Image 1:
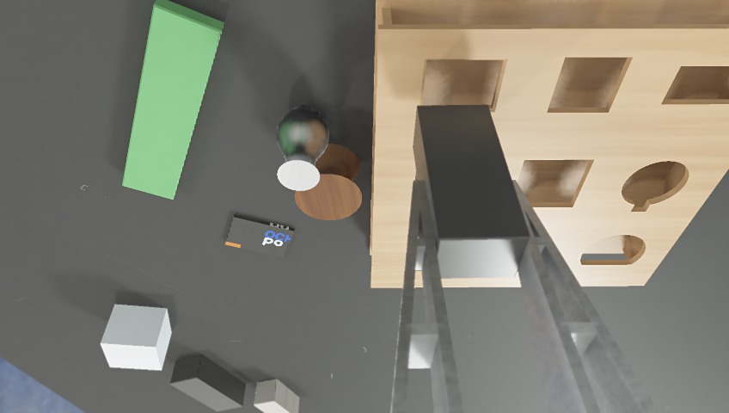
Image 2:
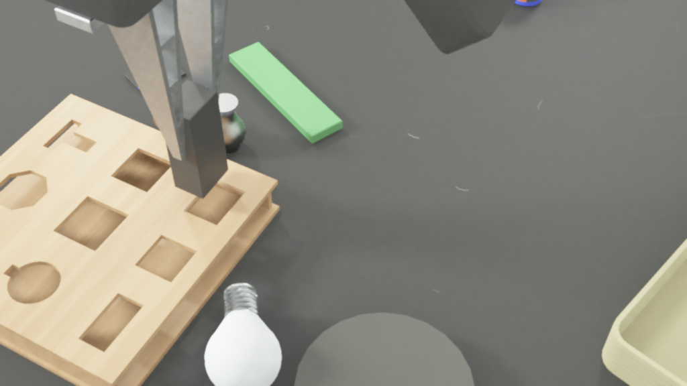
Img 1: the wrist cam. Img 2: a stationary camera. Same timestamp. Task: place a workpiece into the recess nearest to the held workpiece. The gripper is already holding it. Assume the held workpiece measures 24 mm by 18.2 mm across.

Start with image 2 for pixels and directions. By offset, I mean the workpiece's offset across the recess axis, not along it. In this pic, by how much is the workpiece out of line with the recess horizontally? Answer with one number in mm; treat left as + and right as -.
+4.9 mm
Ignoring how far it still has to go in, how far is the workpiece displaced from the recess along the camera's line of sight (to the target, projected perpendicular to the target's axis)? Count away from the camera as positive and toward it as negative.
+9.8 mm
